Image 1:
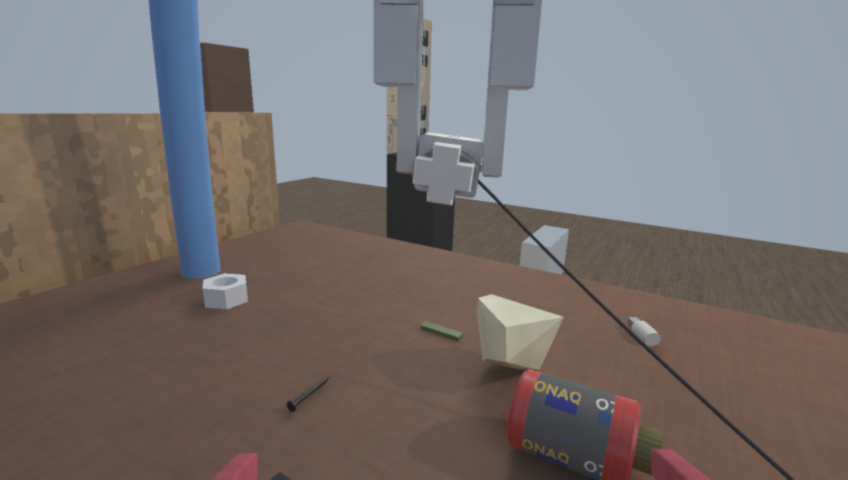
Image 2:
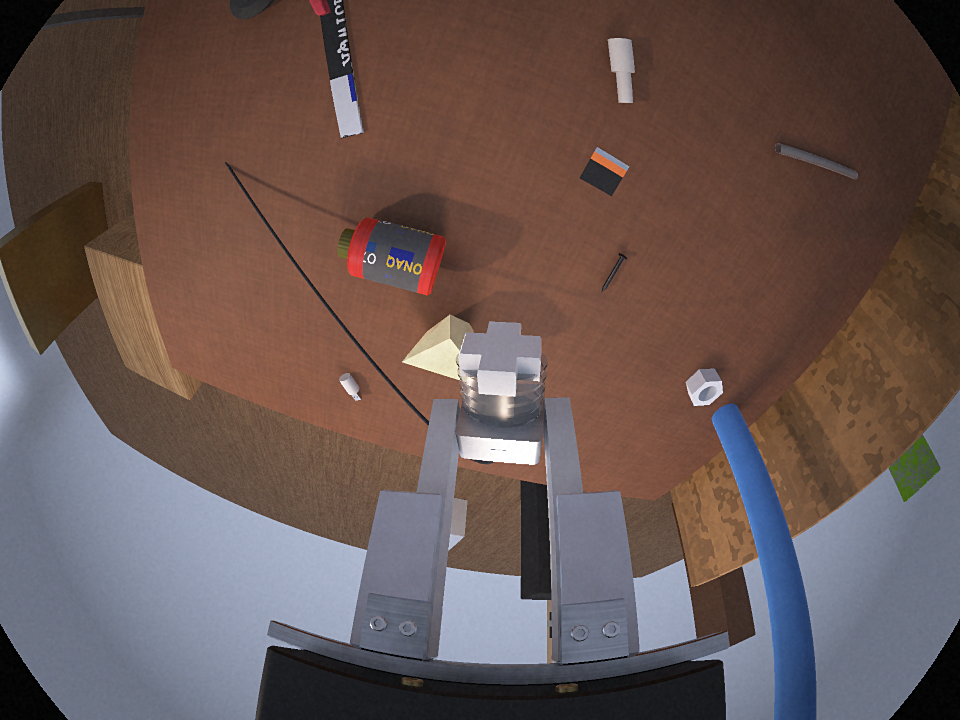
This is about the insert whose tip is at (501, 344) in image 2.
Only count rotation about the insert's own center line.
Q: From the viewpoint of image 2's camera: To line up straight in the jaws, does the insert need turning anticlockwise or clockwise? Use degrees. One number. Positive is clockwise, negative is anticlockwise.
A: -6
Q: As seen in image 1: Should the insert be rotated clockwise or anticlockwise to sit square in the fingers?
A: anticlockwise
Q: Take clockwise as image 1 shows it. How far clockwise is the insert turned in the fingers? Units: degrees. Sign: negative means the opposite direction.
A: 6
